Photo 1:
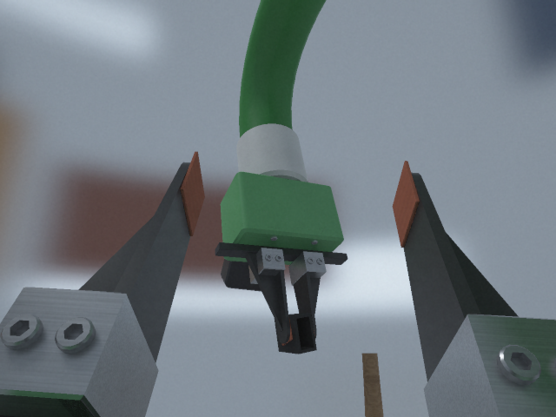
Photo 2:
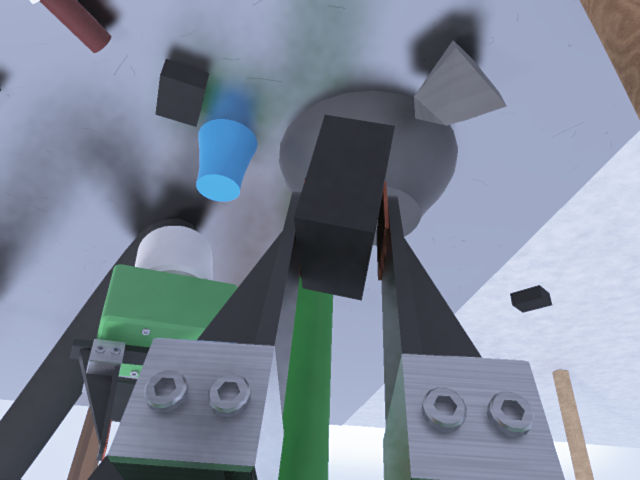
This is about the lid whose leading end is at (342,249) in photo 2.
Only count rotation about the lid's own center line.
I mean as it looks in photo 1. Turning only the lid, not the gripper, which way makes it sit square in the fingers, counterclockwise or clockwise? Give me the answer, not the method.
Clockwise

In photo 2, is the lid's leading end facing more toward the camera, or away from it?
Away

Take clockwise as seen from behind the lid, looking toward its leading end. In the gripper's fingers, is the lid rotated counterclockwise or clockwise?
Clockwise
